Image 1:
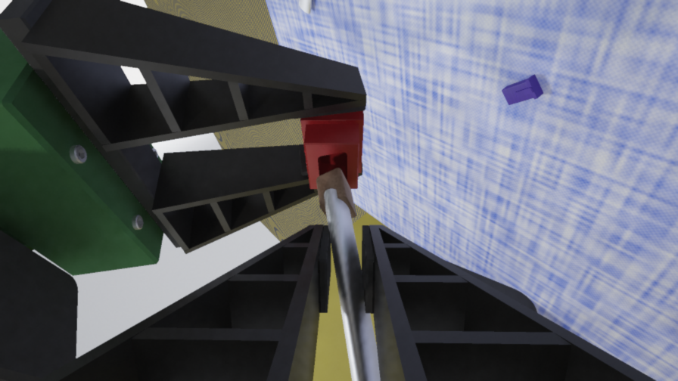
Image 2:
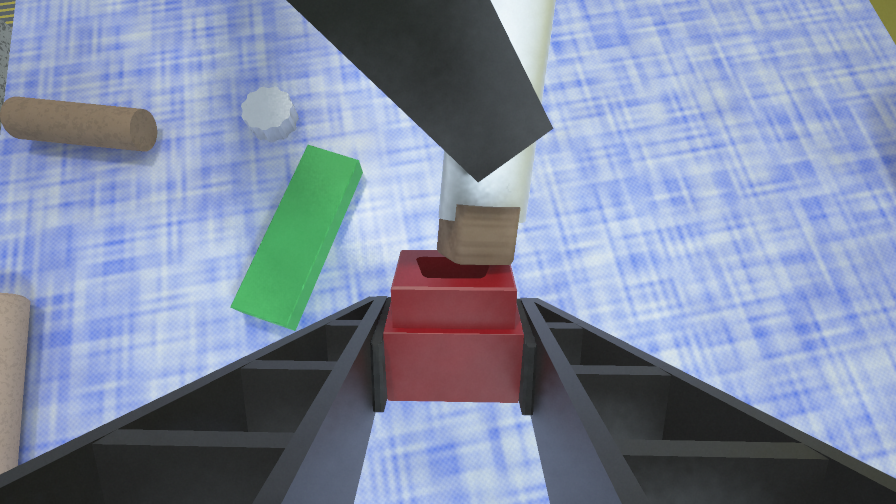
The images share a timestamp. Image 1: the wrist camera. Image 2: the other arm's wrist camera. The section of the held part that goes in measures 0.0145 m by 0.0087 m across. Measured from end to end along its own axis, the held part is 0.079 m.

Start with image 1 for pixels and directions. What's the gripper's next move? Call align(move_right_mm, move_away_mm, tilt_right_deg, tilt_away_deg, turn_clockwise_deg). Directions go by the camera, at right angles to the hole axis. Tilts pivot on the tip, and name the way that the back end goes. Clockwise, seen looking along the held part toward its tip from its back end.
align(-0.2, -4.5, -10, -5, 15)

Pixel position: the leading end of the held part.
(333, 182)

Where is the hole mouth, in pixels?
(332, 168)

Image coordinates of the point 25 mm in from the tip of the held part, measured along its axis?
(346, 255)

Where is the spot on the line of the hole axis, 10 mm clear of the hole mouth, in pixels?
(332, 194)

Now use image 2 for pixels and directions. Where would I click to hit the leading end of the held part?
(478, 258)

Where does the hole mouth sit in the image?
(453, 267)

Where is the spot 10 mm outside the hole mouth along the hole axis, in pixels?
(454, 217)

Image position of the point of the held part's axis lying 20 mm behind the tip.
(490, 149)

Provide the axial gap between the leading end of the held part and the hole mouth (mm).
1.9

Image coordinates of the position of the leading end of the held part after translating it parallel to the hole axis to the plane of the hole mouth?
(478, 267)

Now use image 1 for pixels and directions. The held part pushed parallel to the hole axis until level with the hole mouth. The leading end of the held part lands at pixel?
(333, 177)

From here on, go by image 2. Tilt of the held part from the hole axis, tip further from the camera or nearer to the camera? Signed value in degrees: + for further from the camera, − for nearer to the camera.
-10

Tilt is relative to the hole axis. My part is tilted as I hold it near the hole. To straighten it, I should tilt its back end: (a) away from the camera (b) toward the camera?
b

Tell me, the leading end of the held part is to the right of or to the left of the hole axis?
Right

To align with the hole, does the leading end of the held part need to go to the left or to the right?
Left
